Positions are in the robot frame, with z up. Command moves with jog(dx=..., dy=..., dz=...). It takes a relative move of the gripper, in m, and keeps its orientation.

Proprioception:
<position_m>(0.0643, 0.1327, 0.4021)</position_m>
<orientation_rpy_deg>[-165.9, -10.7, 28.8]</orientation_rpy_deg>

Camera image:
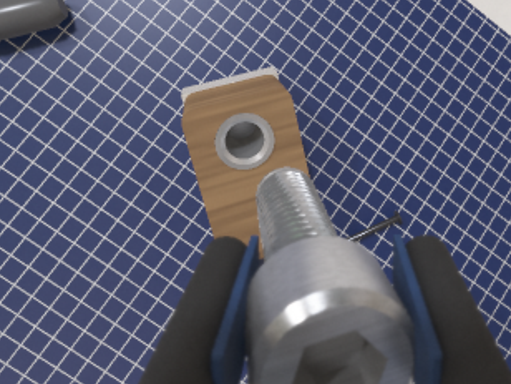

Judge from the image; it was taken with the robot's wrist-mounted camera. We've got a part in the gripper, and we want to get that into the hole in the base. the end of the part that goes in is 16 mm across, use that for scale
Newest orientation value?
[-165.9, -10.7, 28.8]

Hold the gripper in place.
jog(dx=0.0000, dy=0.0000, dz=0.0000)
